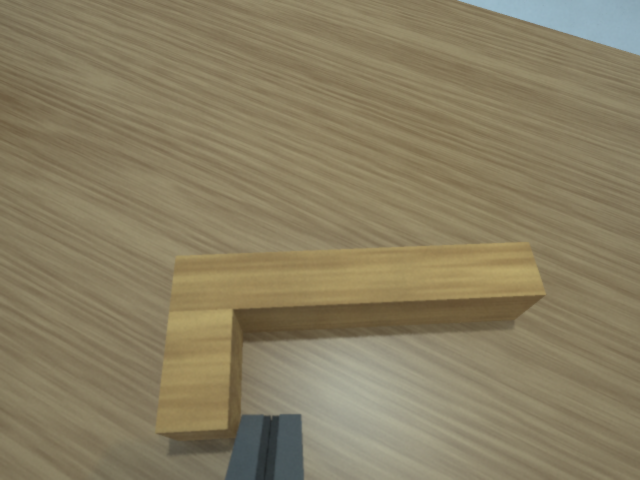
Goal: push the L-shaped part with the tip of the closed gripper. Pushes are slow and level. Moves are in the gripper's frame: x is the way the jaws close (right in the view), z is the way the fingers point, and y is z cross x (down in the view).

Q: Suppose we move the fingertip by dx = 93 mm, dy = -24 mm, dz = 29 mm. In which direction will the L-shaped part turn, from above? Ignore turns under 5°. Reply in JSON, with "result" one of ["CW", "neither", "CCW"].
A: {"result": "neither"}

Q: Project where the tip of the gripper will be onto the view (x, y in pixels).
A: [572, 297]
